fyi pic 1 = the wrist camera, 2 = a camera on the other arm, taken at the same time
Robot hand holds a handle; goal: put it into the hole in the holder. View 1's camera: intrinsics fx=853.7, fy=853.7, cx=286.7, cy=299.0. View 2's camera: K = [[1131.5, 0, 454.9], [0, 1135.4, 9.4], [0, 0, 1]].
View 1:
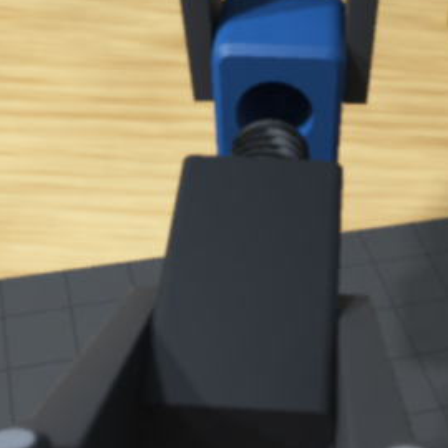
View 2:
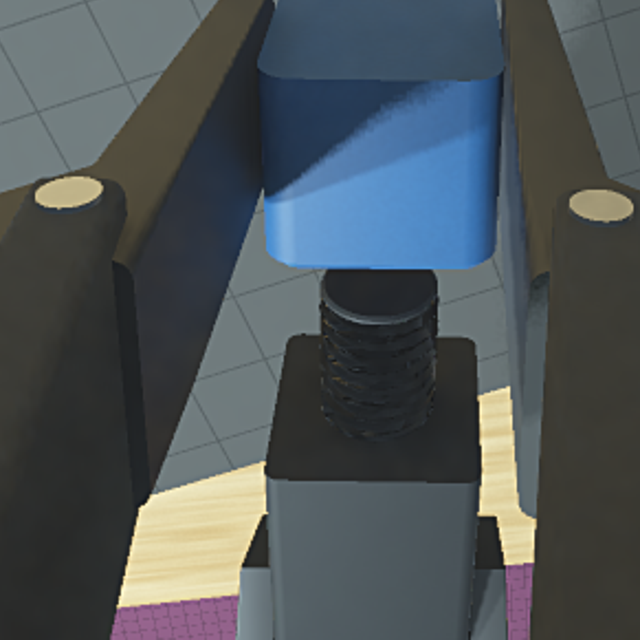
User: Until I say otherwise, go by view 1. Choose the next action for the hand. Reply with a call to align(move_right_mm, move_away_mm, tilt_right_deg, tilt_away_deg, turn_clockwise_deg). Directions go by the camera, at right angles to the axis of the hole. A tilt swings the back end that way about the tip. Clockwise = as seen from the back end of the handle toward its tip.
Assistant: align(0.1, -0.2, 1, -1, 0)
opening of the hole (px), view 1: [274, 115]
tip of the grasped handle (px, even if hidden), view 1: [270, 150]
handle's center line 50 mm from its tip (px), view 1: [249, 343]
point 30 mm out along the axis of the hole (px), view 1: [265, 209]
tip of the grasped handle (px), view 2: [379, 281]
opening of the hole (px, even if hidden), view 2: [379, 204]
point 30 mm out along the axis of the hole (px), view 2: [380, 392]
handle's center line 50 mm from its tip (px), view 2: [375, 558]
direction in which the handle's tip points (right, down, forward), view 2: [0.04, -0.92, -0.40]
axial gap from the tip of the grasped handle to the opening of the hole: 12 mm
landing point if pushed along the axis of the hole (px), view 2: [379, 203]
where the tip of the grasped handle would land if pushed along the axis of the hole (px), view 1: [274, 116]
